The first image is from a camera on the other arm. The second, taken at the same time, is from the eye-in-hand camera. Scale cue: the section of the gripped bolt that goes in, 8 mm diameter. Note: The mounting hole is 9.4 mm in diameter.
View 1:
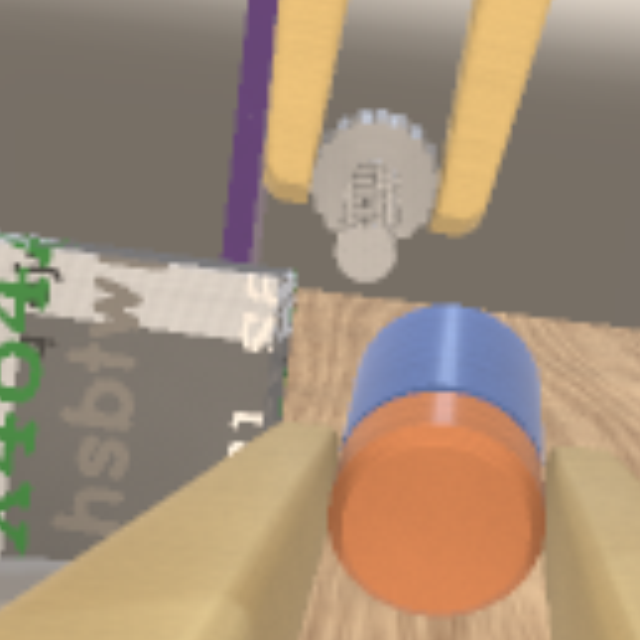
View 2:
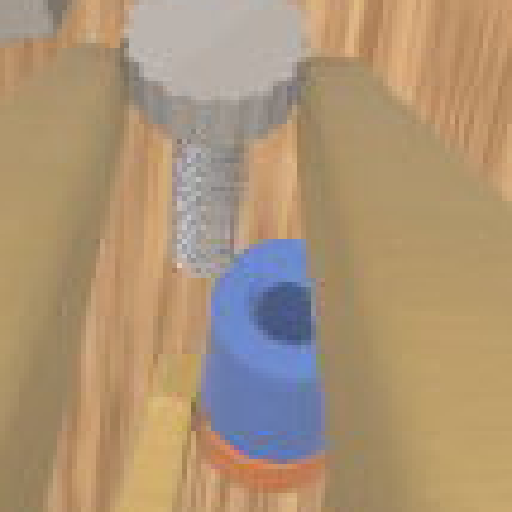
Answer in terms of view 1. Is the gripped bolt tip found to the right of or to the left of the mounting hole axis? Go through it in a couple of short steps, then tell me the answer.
Leading end at [365, 255], mounting hole at [447, 391]
Gap along the axis ≈ 21.5 mm
Pushed straight in, it lands at [350, 314]
Its miss has a component of 107.8 px left
Scale that way ≈ 8.48 px/mm
Offset = 107.8 / 8.48 = 12.7 mm
=> Left

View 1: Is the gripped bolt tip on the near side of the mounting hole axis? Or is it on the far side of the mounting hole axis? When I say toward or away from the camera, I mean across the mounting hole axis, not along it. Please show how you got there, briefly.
View 1: leading end at [365, 255], mounting hole at [447, 391]
View 2: leading end at [203, 252], mounting hole at [291, 307]
Let g be the gap along the axis, d the offset away from view 1's camera, and s the offset to the right in view 1
s ≈ -12.7 mm
In view 1 it looks 16.6 mm out along the axis: 0.4 g - 0.91 d - 0.08 s = 16.6
In view 2 it looks 4.0 mm out along the axis: 0.54 g + 0.84 d + 0.09 s = 4.0
Solving: g = 21.5 mm, d = -7.7 mm
=> Near side
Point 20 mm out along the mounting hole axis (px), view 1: [452, 330]
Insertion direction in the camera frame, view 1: [-0.08, 0.42, -0.91]
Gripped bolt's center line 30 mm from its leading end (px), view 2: [212, 91]
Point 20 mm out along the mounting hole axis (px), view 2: [310, 221]
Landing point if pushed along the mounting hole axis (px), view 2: [191, 343]
